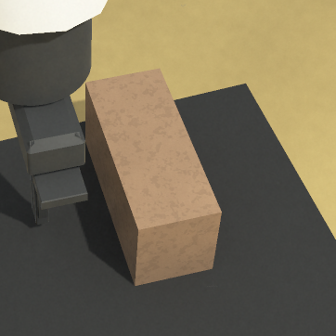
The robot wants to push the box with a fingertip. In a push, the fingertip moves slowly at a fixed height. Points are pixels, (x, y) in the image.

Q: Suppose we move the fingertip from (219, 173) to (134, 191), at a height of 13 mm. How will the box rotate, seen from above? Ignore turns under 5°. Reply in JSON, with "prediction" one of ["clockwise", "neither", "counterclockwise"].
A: {"prediction": "neither"}

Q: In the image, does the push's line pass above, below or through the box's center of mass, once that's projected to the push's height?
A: Through it
